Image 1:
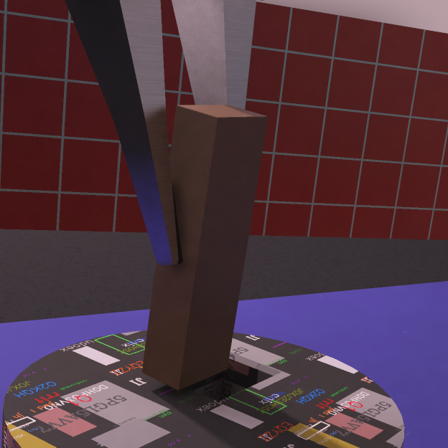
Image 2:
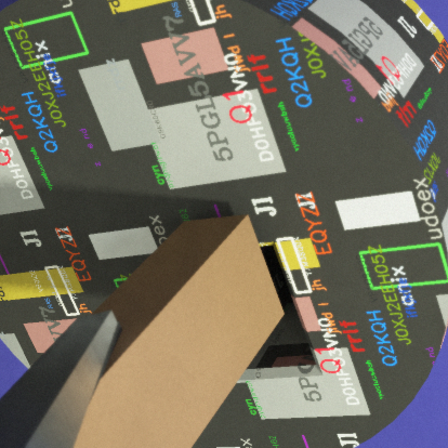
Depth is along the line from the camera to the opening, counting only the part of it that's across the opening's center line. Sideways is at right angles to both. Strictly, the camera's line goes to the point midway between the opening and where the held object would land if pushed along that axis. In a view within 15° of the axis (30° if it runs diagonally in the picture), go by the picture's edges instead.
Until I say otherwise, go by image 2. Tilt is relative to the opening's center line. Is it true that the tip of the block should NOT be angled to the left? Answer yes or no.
no
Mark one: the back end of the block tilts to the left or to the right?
left
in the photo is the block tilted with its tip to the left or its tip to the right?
right
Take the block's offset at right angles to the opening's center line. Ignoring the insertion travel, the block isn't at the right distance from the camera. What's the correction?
Move it farther from the camera.
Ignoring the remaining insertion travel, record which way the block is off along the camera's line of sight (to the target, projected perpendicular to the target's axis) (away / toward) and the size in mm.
Toward, 10.9 mm
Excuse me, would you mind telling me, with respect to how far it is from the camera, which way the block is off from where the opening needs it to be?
Too near the camera
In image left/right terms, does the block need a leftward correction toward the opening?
No
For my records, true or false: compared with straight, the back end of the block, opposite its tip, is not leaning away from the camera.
False
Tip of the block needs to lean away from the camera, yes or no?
Yes
